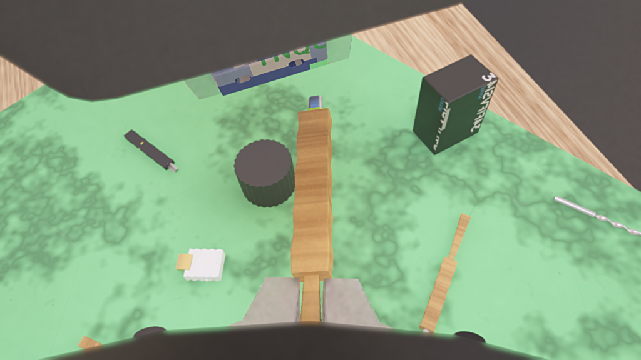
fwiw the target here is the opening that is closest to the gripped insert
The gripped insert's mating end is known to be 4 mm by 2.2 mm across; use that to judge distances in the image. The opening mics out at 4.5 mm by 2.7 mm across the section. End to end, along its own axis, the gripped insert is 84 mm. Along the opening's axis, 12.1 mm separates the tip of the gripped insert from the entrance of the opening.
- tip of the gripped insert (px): (315, 98)
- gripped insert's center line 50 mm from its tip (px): (311, 271)
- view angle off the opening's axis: 53.9 degrees
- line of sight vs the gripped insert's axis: 44.3 degrees
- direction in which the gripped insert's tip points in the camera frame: [0.01, -0.81, 0.58]
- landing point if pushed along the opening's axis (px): (303, 62)
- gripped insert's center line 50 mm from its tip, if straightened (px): (375, 277)
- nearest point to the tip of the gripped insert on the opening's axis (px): (307, 99)

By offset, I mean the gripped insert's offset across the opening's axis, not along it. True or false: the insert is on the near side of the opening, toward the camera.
False

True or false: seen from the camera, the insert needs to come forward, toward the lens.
True

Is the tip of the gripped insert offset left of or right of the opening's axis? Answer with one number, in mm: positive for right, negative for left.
+2.0

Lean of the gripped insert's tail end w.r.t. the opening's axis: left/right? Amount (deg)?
left, 13.9 degrees

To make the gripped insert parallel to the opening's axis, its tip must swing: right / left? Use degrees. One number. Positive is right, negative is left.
-13.9

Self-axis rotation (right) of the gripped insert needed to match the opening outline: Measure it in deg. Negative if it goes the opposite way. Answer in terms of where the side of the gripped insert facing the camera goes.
+3.4

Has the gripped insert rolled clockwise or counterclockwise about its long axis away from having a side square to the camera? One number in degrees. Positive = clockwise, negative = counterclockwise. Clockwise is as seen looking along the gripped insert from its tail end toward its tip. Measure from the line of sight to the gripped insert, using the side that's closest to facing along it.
-12.2

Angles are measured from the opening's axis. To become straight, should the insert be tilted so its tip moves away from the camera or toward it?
It should be tilted so its tip moves toward the camera.

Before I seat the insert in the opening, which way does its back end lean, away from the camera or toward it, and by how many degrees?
Toward the camera, by 16.1 degrees.

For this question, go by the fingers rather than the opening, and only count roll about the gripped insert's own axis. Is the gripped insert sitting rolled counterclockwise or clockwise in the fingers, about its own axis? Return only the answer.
counterclockwise
